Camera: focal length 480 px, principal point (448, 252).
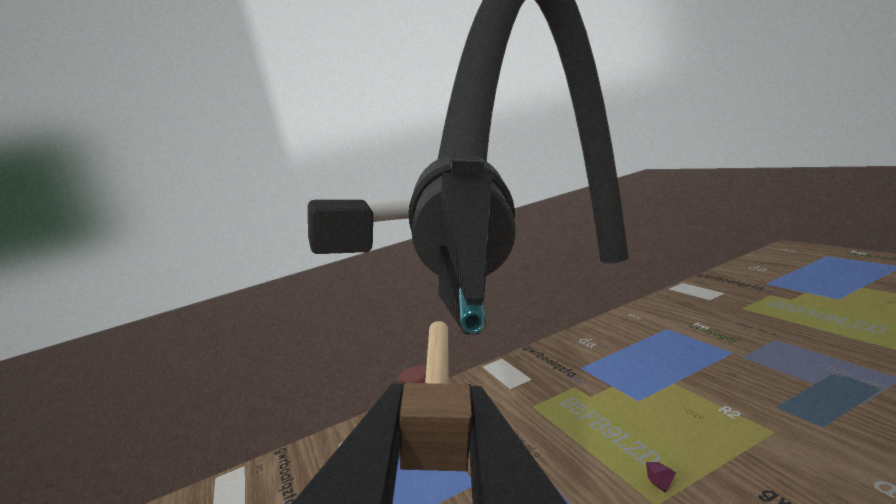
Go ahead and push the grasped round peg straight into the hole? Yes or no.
No. Shift the grasped round peg 12.0 mm right and 10.9 mm farther from the camera. Then guide it straight in.
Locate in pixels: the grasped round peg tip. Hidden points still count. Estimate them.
(438, 328)
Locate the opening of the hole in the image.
(473, 323)
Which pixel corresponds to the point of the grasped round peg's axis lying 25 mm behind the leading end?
(437, 372)
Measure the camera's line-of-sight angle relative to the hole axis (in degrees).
27
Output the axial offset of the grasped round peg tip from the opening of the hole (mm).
23.8
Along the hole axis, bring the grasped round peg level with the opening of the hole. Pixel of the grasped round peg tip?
(439, 297)
